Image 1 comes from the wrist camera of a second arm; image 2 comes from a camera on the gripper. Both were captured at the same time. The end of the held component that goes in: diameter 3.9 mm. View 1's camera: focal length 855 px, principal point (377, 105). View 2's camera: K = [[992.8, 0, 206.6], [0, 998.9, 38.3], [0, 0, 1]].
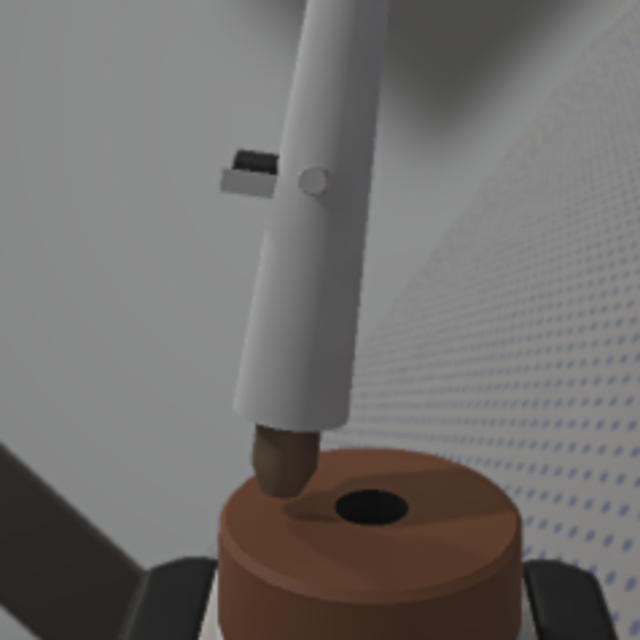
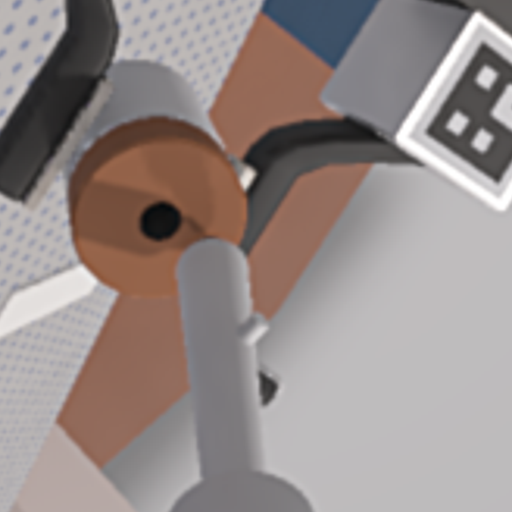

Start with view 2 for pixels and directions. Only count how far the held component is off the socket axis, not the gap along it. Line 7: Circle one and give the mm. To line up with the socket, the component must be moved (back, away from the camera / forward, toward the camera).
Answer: Forward, toward the camera, 3.9 mm
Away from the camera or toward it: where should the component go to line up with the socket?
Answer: Toward it
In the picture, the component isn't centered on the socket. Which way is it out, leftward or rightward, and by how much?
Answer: Rightward, 3.8 mm
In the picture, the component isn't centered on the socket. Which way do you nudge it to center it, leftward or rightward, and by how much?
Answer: Leftward, 3.8 mm
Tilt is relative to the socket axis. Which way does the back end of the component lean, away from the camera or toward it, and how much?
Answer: Toward the camera, 3 degrees.
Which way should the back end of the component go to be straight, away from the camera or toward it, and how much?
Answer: Away from the camera, 3 degrees.
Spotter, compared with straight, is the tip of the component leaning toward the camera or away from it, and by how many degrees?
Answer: Away from the camera, 3°
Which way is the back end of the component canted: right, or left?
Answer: It's canted left.
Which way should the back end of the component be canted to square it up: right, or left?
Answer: It should be canted right.
